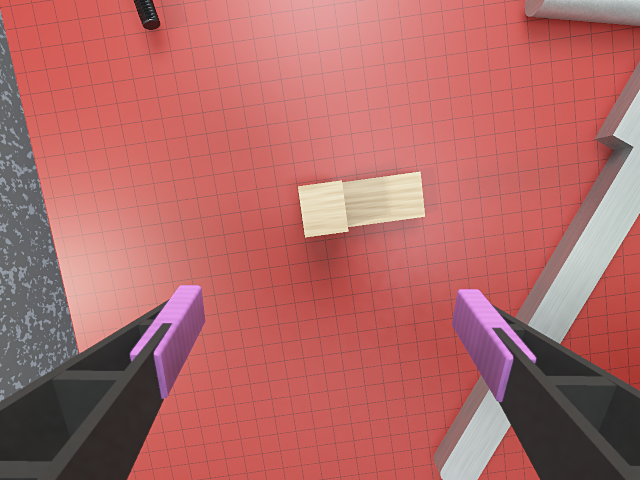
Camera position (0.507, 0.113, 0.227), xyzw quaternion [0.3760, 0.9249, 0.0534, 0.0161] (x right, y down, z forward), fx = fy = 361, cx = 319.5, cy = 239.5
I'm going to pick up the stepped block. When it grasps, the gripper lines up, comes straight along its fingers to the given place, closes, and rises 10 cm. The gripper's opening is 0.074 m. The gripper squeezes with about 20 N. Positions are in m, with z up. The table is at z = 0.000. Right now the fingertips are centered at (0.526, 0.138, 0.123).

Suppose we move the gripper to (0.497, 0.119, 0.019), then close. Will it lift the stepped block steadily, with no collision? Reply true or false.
true

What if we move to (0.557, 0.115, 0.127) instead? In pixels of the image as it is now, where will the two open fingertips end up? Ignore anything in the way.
(65, 325) and (325, 328)

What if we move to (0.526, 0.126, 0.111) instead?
(188, 268) and (416, 271)

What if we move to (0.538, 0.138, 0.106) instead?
(194, 314) and (408, 317)

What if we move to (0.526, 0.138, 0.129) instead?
(197, 310) and (461, 313)
